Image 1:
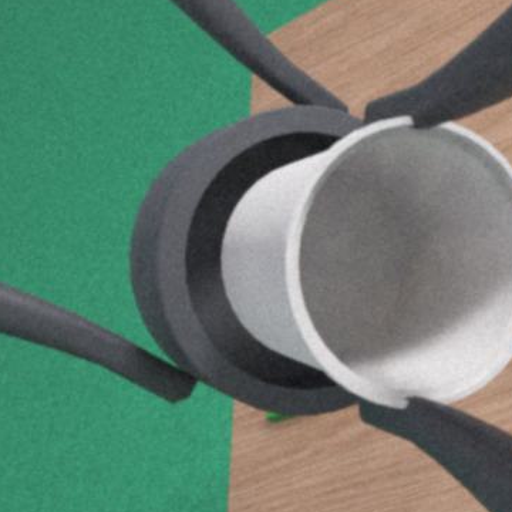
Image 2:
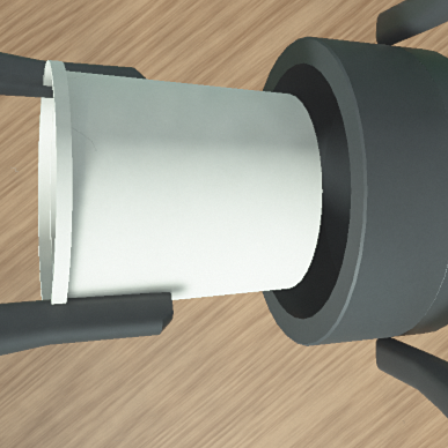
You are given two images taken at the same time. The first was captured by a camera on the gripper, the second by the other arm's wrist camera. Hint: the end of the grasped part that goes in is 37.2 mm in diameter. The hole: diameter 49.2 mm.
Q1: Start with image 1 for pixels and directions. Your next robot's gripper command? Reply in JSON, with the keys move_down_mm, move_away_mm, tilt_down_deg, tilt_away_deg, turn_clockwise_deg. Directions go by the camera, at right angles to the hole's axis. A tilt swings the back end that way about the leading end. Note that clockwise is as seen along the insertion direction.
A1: {"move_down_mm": 0.0, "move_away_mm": 0.0, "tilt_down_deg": 0, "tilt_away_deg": 0, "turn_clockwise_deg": 0}
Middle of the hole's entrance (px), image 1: (313,260)
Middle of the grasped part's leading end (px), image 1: (318,260)
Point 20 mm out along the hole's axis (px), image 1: (356,261)
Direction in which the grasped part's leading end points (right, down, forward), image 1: [-0.45, 0.02, 0.89]
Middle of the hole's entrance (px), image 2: (295,190)
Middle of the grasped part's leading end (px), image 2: (283,190)
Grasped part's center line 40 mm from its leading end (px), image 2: (55,190)
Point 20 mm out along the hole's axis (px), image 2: (191,190)
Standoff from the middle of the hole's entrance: 0.3 cm
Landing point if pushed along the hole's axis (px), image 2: (295,190)
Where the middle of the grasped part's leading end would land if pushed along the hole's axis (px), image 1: (313,260)
